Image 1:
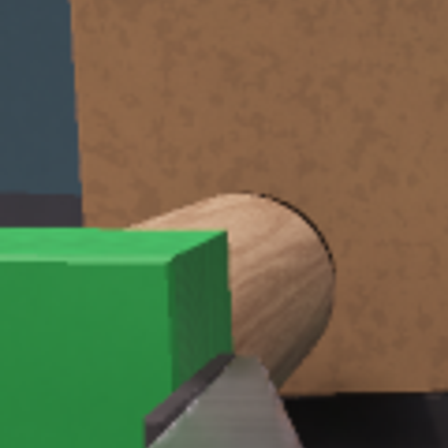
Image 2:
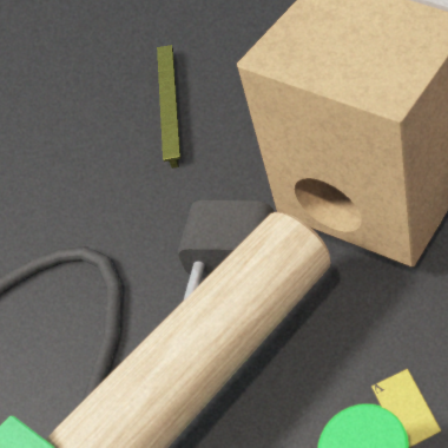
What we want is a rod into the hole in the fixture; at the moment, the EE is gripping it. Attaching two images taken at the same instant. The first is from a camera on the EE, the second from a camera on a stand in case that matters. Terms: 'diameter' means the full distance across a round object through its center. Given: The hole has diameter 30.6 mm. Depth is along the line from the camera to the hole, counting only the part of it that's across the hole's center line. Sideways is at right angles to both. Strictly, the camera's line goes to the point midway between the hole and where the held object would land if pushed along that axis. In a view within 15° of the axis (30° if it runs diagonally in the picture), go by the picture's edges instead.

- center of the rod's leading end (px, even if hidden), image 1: (244, 286)
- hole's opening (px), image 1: (249, 279)
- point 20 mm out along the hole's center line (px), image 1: (243, 295)
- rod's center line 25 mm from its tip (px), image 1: (212, 308)
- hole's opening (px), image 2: (327, 205)
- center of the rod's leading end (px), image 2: (302, 238)
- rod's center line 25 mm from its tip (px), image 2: (258, 285)
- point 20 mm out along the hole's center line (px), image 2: (300, 242)
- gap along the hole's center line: 19 mm
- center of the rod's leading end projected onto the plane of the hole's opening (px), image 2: (327, 203)
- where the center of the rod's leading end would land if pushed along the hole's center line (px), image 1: (249, 272)

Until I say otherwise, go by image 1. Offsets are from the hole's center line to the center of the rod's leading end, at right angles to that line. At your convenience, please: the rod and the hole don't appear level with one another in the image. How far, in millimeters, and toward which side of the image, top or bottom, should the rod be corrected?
Toward the bottom, 1 mm

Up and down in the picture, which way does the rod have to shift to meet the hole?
Down

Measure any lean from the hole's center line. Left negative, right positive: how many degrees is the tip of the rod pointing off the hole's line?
8°

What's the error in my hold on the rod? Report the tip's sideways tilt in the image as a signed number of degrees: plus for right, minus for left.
8°

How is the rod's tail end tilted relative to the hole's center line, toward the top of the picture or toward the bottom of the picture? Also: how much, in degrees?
0°
